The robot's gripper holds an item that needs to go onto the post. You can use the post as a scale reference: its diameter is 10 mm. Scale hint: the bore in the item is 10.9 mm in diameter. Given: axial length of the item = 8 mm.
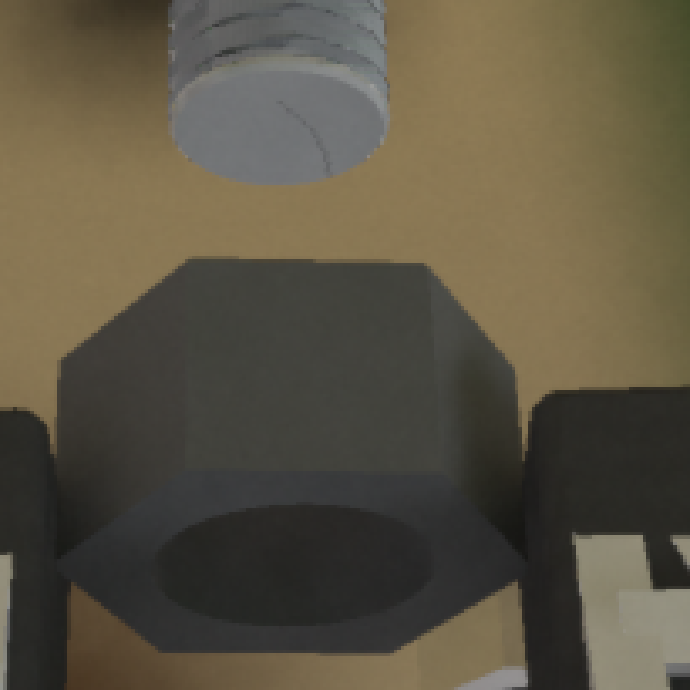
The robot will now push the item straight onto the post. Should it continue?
Yes. It's lined up and straight, so slide it straight on.
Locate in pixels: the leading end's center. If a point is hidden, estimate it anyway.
(288, 358)
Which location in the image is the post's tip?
(279, 129)
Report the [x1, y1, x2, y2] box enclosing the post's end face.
[169, 67, 389, 188]
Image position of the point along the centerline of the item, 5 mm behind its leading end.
(292, 478)
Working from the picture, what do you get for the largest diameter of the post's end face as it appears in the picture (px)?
221 px
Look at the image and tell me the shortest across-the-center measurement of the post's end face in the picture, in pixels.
121 px
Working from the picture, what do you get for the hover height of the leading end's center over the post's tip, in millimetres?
10 mm
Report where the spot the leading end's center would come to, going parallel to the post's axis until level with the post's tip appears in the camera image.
(284, 134)
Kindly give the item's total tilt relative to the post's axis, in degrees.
0°
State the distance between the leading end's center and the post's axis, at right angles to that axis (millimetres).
0 mm
